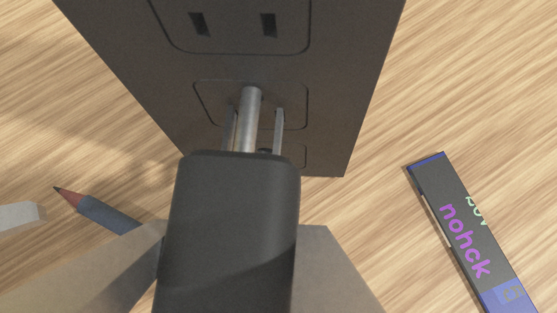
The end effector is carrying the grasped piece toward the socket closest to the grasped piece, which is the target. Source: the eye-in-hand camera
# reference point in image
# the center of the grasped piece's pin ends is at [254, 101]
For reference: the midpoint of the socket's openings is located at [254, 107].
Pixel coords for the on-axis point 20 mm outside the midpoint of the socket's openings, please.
[248, 181]

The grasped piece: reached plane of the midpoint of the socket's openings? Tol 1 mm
yes

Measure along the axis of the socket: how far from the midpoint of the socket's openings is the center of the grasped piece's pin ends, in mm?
0.4 mm

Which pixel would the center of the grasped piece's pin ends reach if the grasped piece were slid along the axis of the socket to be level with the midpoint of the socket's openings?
[254, 99]

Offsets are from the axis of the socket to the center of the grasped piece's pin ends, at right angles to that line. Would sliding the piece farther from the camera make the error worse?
No

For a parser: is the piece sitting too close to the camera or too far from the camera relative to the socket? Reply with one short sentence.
It is too close to the camera.

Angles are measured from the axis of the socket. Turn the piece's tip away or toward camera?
toward
